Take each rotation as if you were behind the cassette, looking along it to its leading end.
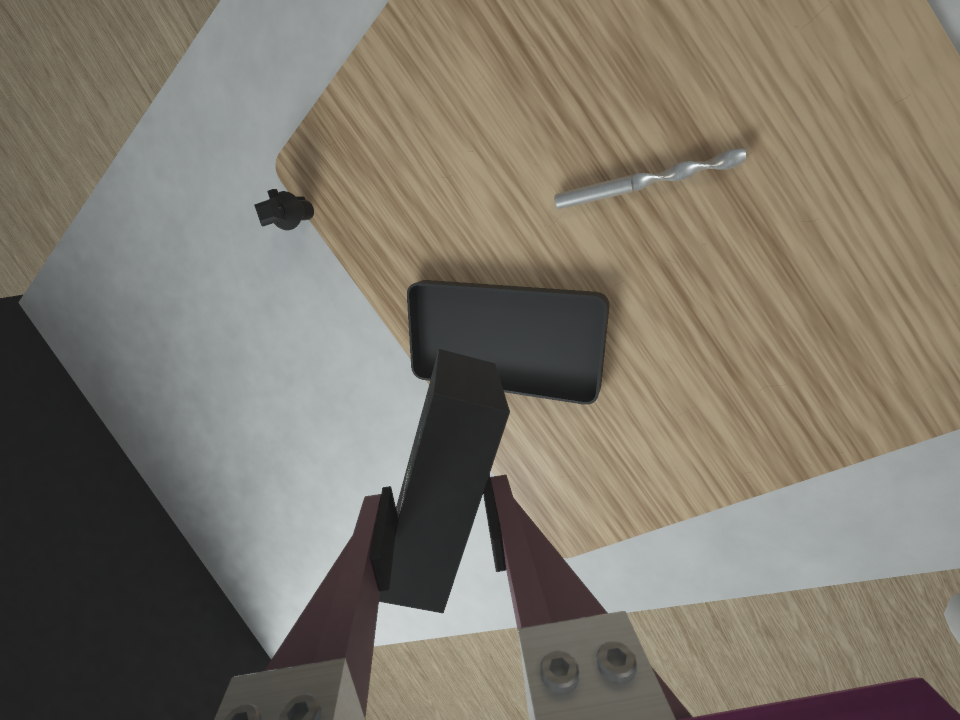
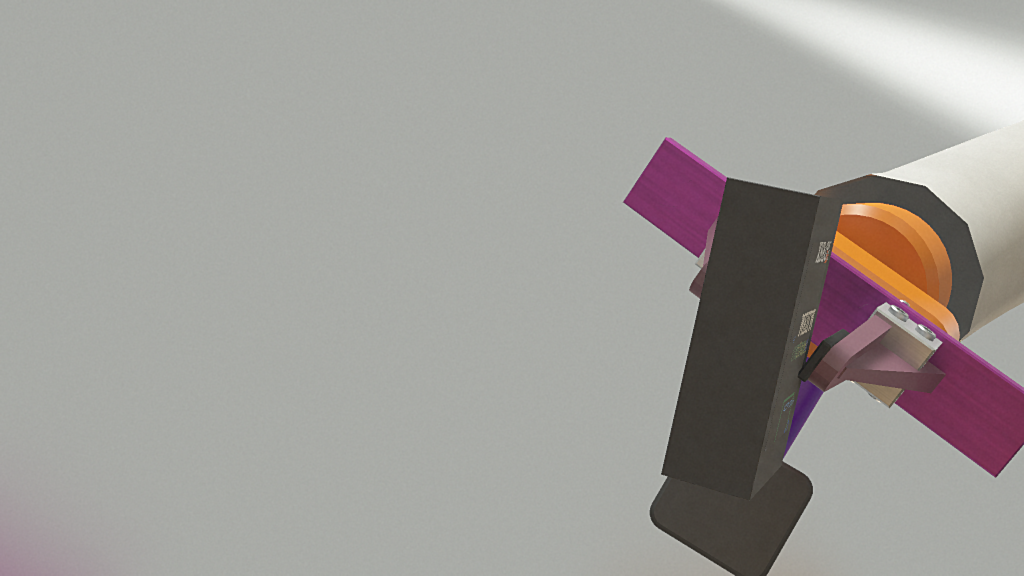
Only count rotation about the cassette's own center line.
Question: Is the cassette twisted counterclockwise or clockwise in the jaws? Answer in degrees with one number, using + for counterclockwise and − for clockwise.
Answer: -23
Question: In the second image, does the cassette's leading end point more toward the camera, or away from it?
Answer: toward
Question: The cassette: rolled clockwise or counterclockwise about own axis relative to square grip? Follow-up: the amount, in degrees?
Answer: clockwise, 23°
